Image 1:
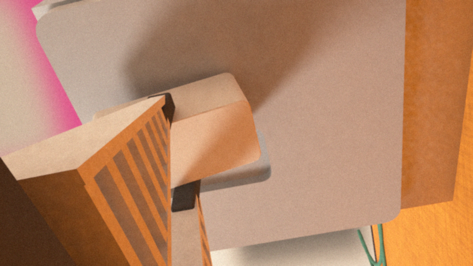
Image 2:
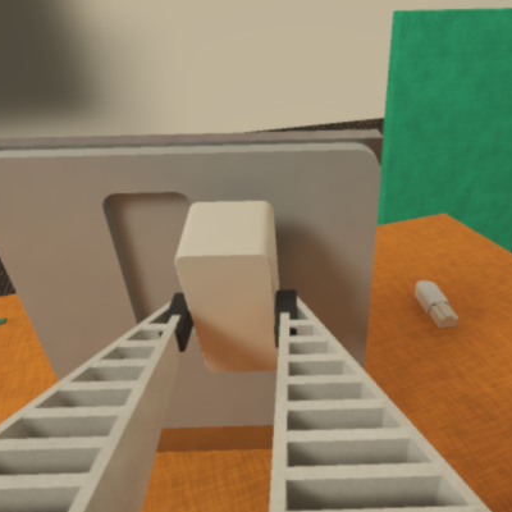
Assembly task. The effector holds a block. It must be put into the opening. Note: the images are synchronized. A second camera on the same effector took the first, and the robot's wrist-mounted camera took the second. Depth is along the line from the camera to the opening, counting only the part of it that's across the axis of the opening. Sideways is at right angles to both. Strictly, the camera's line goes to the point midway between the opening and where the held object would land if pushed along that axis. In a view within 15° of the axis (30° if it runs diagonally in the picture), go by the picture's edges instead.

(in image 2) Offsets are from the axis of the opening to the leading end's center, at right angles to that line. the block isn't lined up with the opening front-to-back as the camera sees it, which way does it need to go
back, away from the camera

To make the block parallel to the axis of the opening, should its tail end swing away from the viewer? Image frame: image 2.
no

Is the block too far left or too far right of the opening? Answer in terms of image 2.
right

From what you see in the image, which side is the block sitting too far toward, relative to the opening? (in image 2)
The right
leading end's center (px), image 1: (172,119)
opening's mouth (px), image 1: (202,166)
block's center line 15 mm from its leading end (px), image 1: (176,143)
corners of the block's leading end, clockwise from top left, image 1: (89,113), (232,70), (245,125), (116,166)
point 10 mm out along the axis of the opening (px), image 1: (201,183)
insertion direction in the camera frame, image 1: [-0.02, -0.55, 0.83]
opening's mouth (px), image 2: (162,270)
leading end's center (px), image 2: (240,267)
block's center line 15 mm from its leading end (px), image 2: (236,303)
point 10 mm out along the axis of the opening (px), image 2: (154,287)
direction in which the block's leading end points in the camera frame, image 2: [-0.02, -0.71, 0.70]
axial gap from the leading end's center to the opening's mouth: 0.51 cm
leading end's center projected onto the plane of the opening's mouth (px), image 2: (242,259)
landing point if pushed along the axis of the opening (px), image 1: (174,112)

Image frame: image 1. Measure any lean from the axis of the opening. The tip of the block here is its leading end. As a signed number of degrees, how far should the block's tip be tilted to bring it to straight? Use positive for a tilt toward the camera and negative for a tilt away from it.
+4°

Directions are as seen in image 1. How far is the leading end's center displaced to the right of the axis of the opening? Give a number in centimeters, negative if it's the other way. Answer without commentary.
-1.30
